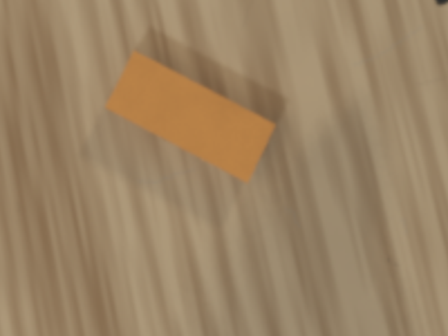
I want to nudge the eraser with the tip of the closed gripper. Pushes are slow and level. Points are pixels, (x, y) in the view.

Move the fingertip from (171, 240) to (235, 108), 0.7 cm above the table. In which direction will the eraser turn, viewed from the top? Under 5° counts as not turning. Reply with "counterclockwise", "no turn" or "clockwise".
counterclockwise
